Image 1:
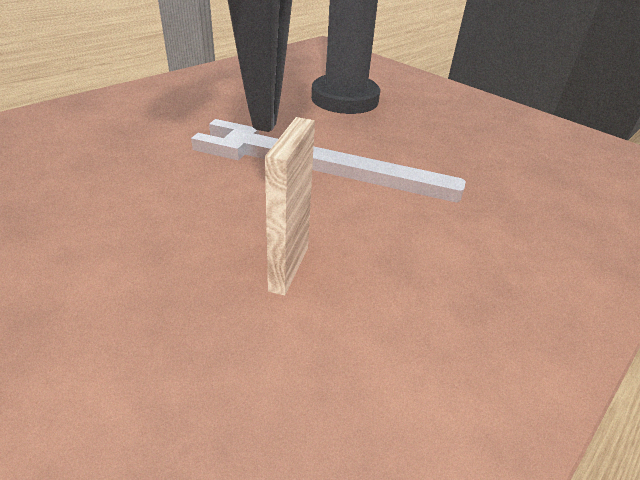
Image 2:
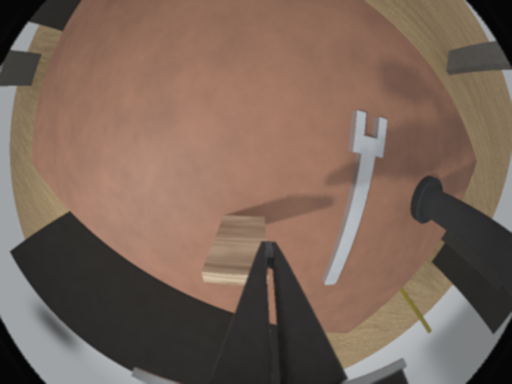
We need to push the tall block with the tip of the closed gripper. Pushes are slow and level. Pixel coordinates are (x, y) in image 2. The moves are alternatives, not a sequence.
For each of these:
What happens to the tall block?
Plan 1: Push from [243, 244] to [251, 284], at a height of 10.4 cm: It starts to tip over.
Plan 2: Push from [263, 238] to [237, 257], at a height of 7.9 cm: It starts to tip over.
